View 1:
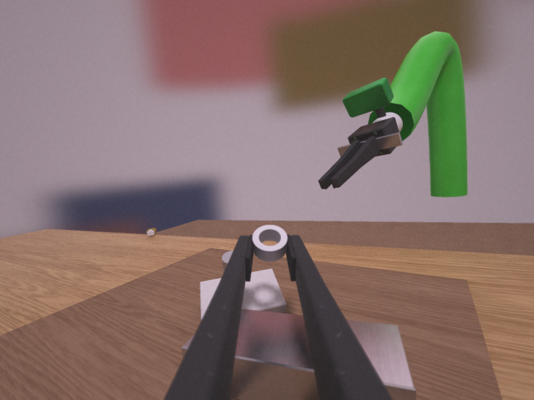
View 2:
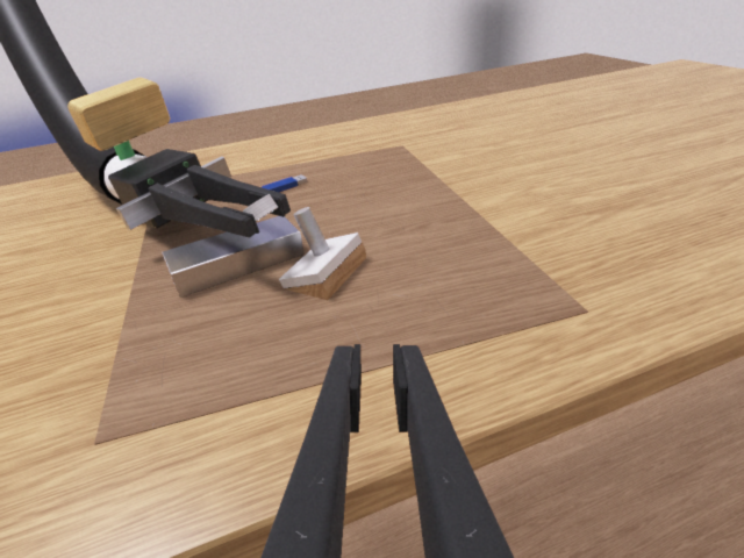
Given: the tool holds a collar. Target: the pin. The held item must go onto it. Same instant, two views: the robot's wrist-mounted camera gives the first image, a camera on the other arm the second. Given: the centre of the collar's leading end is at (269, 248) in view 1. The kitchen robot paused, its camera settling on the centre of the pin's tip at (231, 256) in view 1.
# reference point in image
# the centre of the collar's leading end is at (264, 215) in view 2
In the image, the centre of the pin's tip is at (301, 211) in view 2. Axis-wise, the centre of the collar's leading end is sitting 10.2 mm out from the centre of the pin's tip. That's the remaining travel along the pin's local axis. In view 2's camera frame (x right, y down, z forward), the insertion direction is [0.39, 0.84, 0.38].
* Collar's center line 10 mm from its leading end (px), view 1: (269, 237)
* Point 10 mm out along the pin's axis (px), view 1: (230, 244)
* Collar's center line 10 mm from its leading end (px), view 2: (256, 203)
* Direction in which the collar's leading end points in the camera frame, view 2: [0.53, 0.82, 0.21]
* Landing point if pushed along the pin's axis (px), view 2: (271, 228)
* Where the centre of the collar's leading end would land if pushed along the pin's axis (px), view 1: (269, 260)
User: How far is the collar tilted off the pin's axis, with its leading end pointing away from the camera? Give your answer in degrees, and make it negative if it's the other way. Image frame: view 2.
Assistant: -11
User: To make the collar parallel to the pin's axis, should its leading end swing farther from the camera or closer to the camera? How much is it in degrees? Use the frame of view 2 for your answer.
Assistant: Farther, 11 deg
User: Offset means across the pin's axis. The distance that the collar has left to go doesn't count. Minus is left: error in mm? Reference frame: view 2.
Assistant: -24.3 mm
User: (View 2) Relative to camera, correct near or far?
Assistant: Far
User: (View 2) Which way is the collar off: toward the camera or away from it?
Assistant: Toward the camera, 9.3 mm.
